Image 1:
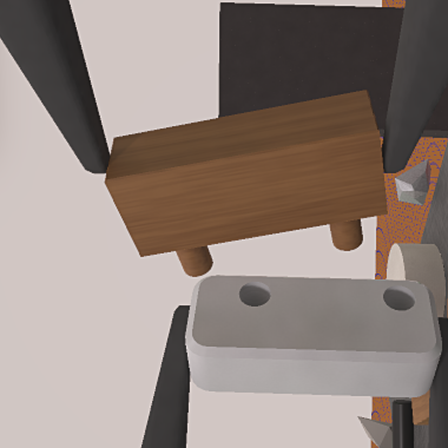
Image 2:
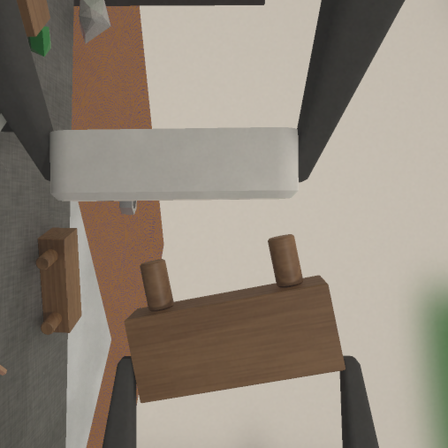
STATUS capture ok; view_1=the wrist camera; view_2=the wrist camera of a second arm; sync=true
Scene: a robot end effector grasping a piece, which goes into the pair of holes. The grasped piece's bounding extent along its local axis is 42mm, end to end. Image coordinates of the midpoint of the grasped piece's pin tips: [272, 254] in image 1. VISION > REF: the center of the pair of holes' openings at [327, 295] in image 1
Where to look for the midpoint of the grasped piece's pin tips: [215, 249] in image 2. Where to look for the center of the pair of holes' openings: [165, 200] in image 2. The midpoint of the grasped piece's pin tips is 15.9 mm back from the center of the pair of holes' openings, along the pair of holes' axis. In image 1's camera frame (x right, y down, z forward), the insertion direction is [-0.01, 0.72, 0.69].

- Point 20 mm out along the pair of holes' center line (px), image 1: [331, 249]
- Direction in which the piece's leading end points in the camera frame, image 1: [0.18, 0.71, 0.68]
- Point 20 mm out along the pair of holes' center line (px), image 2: [165, 262]
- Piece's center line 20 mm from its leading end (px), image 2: [227, 310]
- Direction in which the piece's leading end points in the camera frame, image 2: [-0.20, -0.98, 0.00]
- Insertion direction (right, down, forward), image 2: [-0.01, -1.00, 0.00]
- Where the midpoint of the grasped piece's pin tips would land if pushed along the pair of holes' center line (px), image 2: [214, 199]
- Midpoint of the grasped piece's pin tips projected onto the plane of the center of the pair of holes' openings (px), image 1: [272, 290]
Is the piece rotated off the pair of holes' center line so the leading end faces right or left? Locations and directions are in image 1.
Right
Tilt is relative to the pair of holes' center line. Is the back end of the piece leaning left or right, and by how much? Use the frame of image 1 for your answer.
Left, 11°
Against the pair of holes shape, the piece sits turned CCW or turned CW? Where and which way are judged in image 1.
CCW
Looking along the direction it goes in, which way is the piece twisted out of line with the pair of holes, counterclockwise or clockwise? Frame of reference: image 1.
It's twisted 5° counterclockwise out of line.
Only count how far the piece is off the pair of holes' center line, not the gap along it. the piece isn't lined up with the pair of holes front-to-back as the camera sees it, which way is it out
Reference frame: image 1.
back, away from the camera
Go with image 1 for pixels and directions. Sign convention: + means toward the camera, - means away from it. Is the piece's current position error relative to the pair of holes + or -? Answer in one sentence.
The error is -.
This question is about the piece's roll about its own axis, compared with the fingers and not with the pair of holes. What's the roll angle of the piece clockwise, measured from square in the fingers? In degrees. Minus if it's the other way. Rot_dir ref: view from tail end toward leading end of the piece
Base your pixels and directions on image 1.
-3
